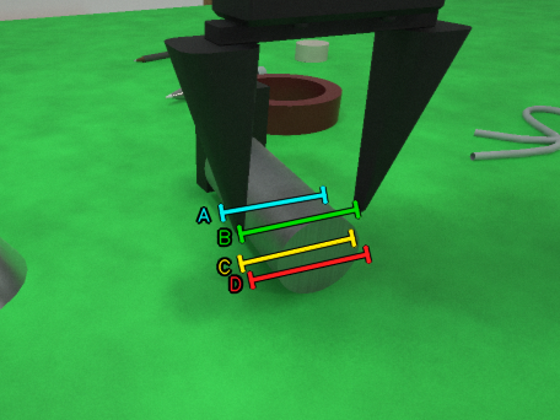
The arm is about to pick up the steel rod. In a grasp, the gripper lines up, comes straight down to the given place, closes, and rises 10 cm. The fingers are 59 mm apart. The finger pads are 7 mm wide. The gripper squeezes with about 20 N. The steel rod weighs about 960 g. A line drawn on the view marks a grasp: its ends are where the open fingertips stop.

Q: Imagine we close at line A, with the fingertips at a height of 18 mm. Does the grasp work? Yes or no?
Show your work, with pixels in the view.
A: Open fingertips: (221, 212) and (324, 194)
Way in: clear.
The fingers overlap it by 21 mm from their tips.
Width at the pads: 38 mm
Once gripped, the pads press on it head-on.
Weight: about 960 g
Center of mass: (269, 203), 1 mm horizontally from the middle of where it's gripped
The pads can hold that.
Answer: Yes
